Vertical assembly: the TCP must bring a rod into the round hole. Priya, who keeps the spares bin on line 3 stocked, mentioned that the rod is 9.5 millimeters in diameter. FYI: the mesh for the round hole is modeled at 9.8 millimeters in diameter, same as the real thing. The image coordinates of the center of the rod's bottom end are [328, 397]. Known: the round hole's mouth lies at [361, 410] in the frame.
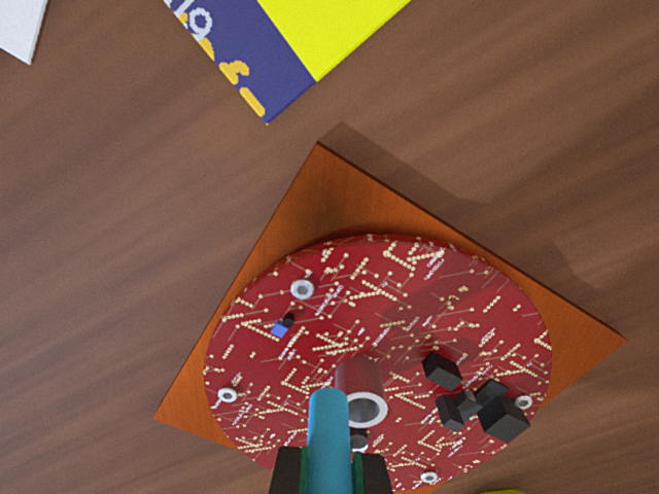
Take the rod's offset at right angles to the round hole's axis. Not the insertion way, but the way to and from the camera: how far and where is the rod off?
7.6 mm too close to the camera
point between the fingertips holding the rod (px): [329, 458]
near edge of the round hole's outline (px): [361, 397]
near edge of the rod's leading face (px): [327, 387]
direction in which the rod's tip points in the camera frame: [0.00, -0.46, 0.89]
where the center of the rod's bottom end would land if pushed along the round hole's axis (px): [328, 391]
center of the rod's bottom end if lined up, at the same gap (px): [362, 417]
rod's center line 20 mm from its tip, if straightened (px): [328, 479]
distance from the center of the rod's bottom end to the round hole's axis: 11.3 mm
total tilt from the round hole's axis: 0 degrees
